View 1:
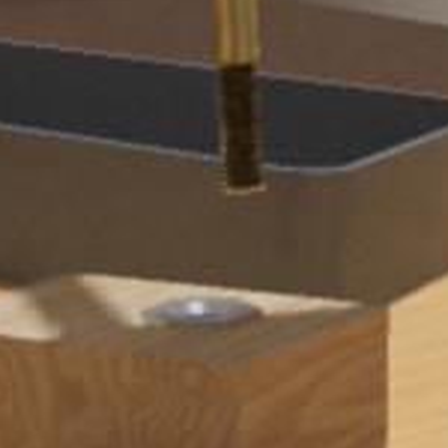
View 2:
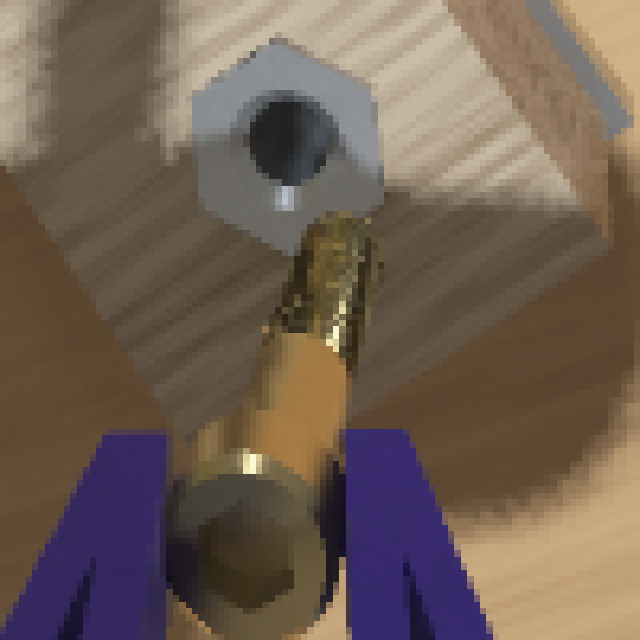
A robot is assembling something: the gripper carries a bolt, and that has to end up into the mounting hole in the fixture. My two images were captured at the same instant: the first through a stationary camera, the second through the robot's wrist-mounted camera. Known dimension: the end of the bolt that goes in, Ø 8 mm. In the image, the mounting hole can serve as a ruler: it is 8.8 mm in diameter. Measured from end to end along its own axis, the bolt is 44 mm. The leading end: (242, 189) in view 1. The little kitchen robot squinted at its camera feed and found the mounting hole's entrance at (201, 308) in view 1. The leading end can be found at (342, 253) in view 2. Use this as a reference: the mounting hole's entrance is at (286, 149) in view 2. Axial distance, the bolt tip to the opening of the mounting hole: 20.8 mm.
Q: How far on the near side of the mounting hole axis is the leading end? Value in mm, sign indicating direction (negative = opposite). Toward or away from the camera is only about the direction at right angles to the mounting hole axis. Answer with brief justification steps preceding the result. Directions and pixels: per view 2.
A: View 2: leading end at (342, 253), mounting hole at (286, 149)
View 1: leading end at (242, 189), mounting hole at (201, 308)
Let g be the gap along the axis, d the offset away from view 2's camera, and s the offset to the right in view 2
s ≈ 8.0 mm
In view 2 it looks 6.2 mm out along the axis: 0.42 g + 0.9 d - 0.04 s = 6.2
In view 1 it looks 21.0 mm out along the axis: 0.98 g - 0.21 d + 0.01 s = 21.0
Solving: g = 20.8 mm, d = -2.5 mm
So: 2.5
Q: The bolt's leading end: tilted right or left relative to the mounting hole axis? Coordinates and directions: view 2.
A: Right
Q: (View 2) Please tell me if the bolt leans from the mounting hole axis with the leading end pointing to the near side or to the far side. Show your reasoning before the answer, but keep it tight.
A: If it were straight, the bolt would be seen about 27° from end-on
It's seen about 26° from end-on
Its back end leans 27 - 26 = 1° to the near side, so its leading end points to the far side
So: Far side
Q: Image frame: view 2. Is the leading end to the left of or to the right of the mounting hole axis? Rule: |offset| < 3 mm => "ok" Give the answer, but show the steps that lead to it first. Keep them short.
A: Leading end at (342, 253), mounting hole at (286, 149)
Gap along the axis ≈ 20.8 mm
Pushed straight in, it lands at (366, 153)
Its miss has a component of 78.5 px right
Scale that way ≈ 9.76 px/mm
Offset = 78.5 / 9.76 = 8.0 mm
So: Right
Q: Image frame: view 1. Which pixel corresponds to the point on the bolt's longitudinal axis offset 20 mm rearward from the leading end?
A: (237, 75)
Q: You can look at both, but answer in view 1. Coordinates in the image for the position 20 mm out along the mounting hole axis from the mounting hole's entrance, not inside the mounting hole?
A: (199, 198)
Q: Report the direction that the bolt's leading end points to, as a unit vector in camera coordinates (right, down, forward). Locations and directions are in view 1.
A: [0.08, 0.94, 0.32]
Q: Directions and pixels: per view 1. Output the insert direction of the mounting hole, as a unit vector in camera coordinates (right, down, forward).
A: [0.05, 0.93, 0.35]
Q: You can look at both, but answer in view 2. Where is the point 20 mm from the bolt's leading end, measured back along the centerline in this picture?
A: (306, 368)
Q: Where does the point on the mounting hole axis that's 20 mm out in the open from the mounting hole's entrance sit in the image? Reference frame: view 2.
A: (253, 244)
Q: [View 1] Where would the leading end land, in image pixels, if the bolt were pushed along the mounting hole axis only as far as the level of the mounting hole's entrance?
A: (244, 303)
